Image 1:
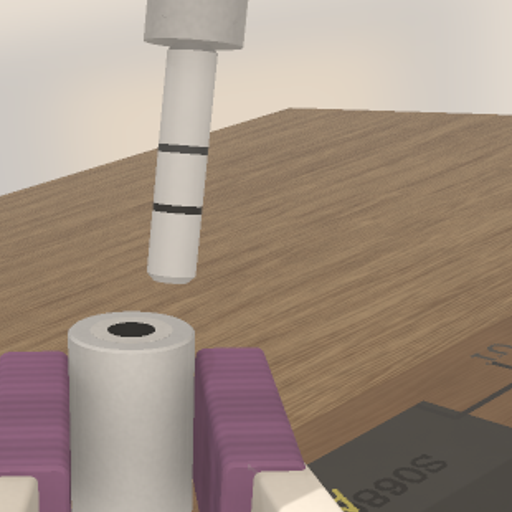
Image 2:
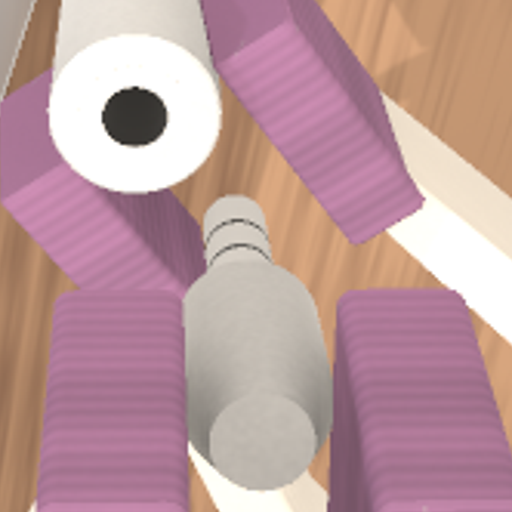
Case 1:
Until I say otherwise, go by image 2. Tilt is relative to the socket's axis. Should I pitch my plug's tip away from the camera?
No.
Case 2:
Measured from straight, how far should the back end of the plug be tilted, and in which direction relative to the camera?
10°, away from the camera
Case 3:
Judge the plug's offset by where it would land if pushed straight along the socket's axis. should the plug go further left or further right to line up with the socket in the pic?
further left
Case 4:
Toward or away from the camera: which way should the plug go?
Toward the camera
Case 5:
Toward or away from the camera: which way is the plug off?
Away from the camera
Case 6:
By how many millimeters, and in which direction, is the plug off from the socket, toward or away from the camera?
7.3 mm away from the camera
